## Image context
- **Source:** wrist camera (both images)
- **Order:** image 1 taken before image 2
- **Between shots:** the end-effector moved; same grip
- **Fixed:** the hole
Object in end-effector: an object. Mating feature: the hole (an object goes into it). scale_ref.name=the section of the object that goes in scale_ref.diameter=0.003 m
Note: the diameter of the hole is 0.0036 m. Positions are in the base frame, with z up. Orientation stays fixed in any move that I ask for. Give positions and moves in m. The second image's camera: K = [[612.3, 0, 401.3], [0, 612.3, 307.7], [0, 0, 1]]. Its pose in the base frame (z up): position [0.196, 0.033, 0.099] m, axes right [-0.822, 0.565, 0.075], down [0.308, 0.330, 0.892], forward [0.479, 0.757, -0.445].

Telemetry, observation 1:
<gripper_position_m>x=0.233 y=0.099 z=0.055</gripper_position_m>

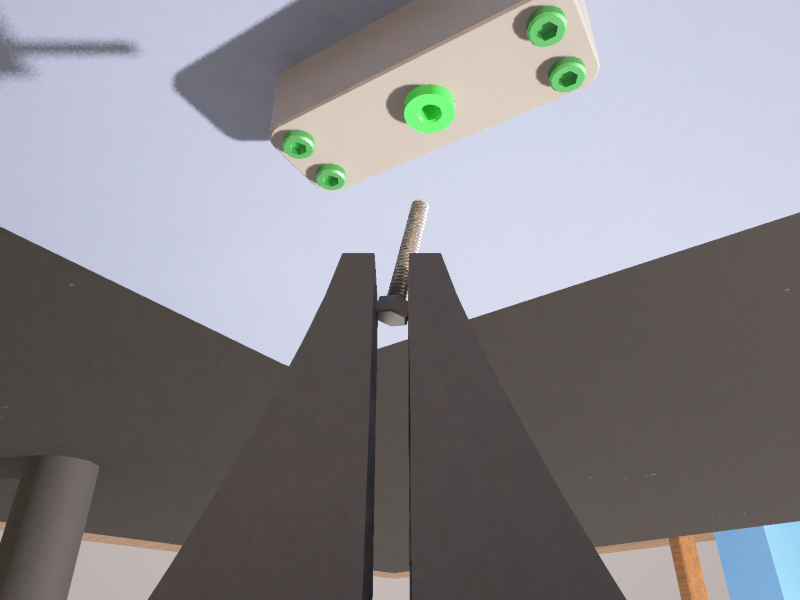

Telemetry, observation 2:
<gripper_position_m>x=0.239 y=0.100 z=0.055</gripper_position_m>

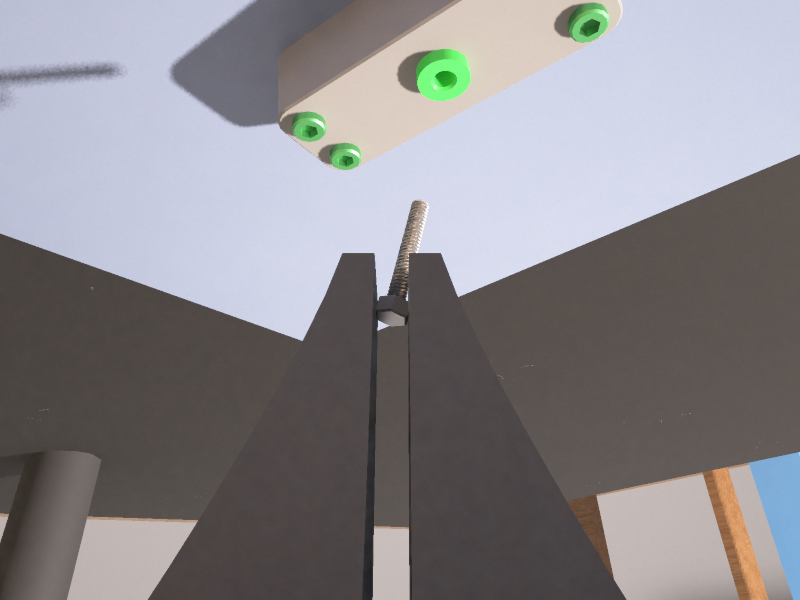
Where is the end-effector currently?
x=0.239 y=0.100 z=0.055
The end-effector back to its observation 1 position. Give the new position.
x=0.233 y=0.099 z=0.055
